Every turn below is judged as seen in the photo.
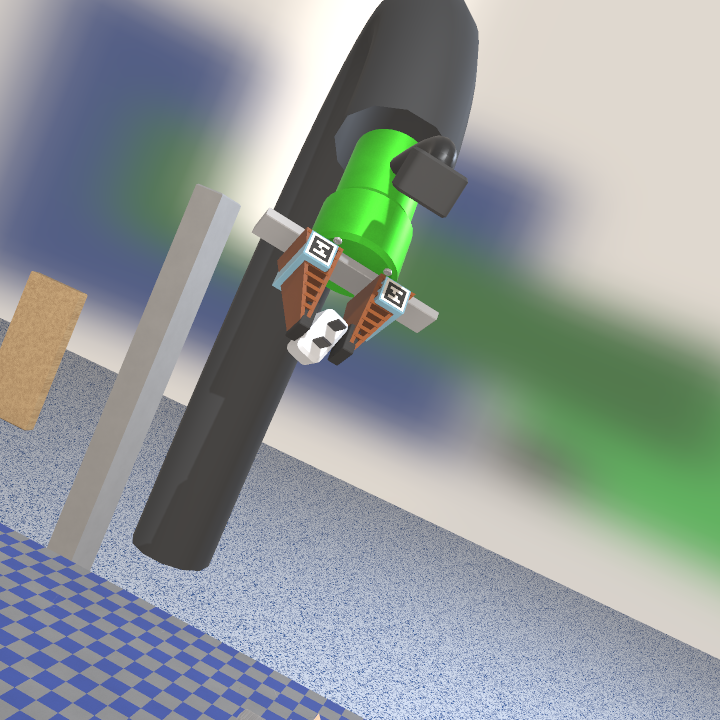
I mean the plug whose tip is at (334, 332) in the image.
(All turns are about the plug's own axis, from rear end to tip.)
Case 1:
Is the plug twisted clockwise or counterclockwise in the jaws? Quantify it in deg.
clockwise, 14.4°

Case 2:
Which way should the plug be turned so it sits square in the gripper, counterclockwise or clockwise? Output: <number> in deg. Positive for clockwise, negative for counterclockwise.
-14.4
